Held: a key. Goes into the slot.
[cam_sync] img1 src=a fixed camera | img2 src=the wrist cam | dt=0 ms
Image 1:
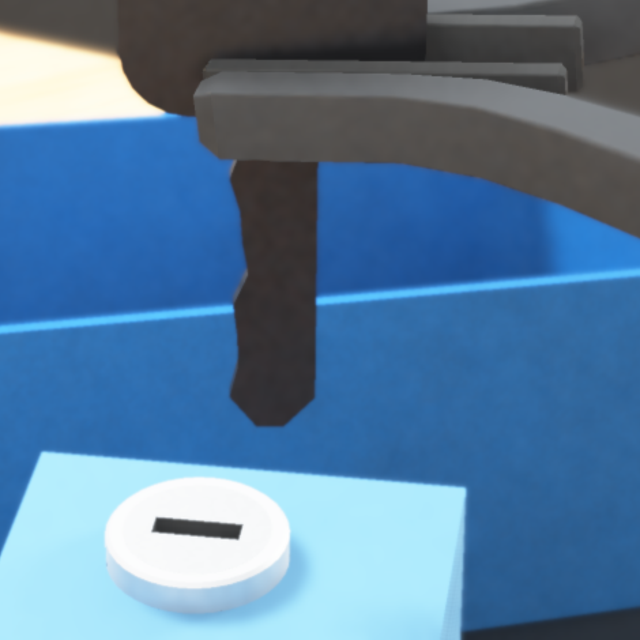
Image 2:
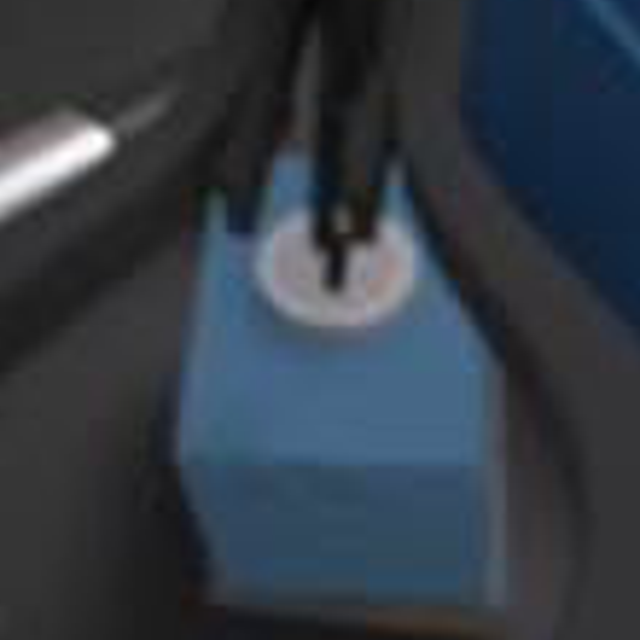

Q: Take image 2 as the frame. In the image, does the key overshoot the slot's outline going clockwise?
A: No.
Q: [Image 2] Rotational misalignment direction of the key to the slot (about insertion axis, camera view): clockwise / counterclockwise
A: counterclockwise
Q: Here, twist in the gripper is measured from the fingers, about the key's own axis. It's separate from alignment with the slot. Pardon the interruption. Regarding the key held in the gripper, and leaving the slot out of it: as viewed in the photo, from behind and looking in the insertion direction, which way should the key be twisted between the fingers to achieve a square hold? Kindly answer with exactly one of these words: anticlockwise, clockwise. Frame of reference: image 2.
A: clockwise
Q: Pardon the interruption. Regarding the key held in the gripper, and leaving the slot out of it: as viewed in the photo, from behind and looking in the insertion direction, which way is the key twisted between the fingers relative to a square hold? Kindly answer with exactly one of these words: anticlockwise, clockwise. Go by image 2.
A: anticlockwise
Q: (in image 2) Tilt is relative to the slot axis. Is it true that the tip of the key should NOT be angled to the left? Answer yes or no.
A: yes
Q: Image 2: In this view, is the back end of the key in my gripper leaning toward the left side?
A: No
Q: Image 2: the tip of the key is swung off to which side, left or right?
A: left
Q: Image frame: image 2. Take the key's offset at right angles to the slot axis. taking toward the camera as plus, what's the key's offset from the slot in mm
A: +7.0 mm
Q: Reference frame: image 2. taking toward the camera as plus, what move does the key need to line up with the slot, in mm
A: -7.0 mm
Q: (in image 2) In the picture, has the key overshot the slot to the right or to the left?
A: It has overshot to the left.
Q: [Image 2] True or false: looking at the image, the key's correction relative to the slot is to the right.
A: True
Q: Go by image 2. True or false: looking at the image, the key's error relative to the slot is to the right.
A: False
